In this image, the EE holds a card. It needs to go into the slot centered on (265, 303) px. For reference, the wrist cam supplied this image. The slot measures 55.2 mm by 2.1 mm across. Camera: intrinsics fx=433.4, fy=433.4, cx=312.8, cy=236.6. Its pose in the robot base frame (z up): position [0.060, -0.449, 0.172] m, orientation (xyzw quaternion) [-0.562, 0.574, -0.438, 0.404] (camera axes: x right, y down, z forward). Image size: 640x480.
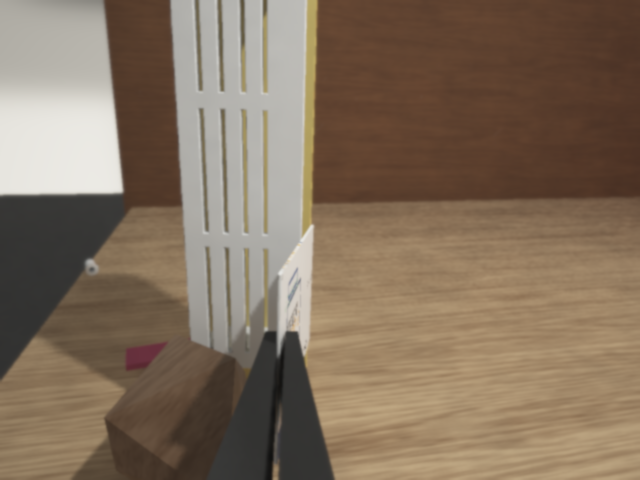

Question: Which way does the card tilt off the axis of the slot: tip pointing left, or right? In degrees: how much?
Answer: Right, 5°

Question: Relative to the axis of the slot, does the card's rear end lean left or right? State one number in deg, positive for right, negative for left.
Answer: -5

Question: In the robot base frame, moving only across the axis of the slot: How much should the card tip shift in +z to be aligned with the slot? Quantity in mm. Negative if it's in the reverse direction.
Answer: -14.6

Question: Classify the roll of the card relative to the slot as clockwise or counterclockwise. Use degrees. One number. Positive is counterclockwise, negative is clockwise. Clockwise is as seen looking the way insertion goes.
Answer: 0

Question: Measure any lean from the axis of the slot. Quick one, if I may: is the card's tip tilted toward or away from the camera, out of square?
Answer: Away

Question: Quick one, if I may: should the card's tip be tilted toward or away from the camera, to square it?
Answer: Toward

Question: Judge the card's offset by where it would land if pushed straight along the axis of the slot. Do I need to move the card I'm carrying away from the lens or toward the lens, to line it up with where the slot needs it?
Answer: I need to move it away from the lens.

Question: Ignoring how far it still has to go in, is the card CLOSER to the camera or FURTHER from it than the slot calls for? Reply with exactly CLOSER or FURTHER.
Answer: CLOSER

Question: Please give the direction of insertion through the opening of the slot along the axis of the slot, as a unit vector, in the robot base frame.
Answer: [1.00, -0.07, 0.00]

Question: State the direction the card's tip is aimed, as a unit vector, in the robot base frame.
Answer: [0.98, -0.14, -0.12]
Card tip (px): [310, 283]
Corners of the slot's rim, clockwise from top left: [263, 249], [267, 250], [267, 352], [263, 352]
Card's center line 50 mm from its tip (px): [295, 323]
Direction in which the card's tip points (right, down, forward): [0.09, -0.17, 0.98]
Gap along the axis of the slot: 7.8 mm
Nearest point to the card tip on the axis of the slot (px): [263, 310]
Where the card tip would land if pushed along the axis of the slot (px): [310, 276]
